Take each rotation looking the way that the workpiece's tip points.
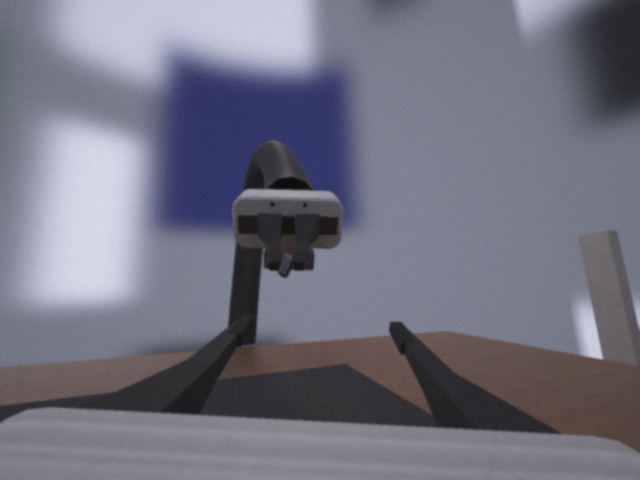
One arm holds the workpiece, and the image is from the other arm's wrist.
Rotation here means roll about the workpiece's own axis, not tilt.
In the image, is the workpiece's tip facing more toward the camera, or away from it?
Toward

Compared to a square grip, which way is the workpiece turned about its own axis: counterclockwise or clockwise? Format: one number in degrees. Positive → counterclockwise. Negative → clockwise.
23
